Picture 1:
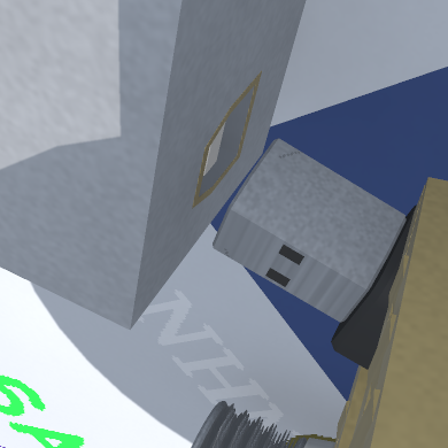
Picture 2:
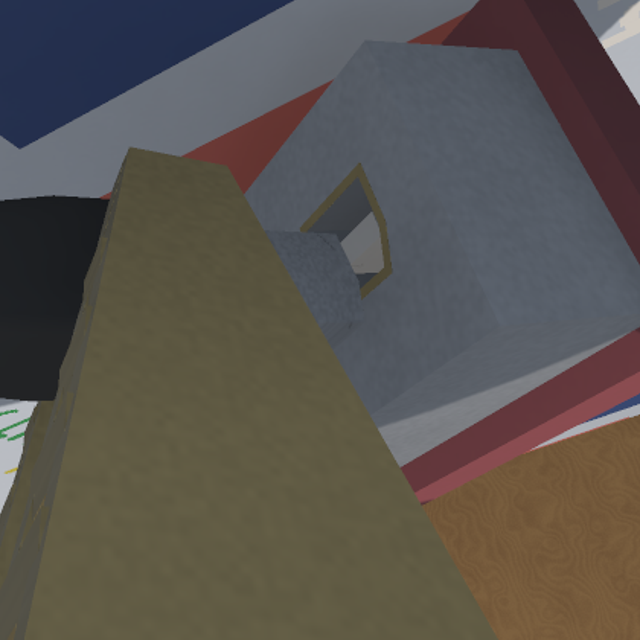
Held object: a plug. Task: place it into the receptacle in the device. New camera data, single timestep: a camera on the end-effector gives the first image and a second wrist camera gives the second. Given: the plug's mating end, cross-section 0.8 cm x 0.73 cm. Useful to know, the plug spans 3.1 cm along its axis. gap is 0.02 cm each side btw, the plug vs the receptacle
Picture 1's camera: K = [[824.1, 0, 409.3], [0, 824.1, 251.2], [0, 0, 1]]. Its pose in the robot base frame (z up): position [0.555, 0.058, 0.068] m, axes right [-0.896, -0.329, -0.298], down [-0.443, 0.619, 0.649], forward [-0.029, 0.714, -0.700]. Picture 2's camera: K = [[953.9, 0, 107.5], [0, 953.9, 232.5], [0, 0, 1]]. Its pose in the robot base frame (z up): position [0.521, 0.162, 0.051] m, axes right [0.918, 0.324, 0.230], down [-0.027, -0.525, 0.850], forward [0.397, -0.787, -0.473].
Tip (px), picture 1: (241, 196)
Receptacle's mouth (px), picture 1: (225, 146)
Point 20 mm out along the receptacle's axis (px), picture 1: (442, 253)
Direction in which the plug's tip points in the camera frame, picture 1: [-0.85, -0.51, -0.12]
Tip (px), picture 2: (326, 301)
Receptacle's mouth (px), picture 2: (347, 244)
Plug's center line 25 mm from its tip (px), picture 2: (38, 299)
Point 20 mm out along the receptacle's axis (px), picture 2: (125, 252)
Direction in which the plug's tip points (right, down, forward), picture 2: [0.87, 0.04, 0.49]
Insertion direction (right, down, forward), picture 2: [0.92, -0.03, 0.40]
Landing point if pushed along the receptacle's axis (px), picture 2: (364, 298)
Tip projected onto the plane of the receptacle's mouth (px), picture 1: (198, 175)
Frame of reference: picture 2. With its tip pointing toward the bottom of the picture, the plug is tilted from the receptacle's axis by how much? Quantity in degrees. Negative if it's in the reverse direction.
3
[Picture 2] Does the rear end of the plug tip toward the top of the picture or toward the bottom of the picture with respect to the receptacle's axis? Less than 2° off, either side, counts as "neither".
Up
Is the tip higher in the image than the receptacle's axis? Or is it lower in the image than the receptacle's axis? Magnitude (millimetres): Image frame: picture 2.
Lower, 4.5 mm
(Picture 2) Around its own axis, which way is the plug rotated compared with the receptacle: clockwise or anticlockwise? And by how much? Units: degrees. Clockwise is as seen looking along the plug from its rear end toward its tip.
Anticlockwise, 5°
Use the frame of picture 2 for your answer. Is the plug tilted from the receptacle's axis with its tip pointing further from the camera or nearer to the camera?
Further
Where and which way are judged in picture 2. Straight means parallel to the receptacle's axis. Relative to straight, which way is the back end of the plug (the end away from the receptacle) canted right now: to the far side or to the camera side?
Camera side
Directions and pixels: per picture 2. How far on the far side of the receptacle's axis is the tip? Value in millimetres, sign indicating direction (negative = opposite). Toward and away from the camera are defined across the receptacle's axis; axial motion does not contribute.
-1.7
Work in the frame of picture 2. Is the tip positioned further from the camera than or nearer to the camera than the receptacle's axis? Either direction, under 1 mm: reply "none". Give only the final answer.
Nearer
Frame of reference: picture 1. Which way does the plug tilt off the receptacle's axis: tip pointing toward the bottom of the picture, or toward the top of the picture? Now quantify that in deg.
Up, 5°
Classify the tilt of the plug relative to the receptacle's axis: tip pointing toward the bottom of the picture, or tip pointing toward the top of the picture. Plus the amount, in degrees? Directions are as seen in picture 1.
Up, 5°
